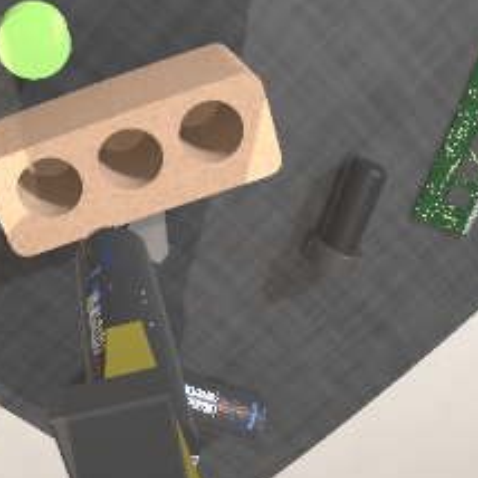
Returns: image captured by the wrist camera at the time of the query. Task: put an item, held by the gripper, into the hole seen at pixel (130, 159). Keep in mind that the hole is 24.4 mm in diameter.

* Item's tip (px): (112, 259)
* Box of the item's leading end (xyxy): [75, 226, 148, 290]
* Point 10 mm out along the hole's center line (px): (134, 170)
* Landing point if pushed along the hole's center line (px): (100, 202)
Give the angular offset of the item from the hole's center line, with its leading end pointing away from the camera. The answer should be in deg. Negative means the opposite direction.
0
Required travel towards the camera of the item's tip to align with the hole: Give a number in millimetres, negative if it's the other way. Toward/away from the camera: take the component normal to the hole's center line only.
14
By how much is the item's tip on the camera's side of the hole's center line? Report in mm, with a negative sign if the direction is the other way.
-14
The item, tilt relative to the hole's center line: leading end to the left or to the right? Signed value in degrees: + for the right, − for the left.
0
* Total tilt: 0 degrees
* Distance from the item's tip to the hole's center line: 20 mm
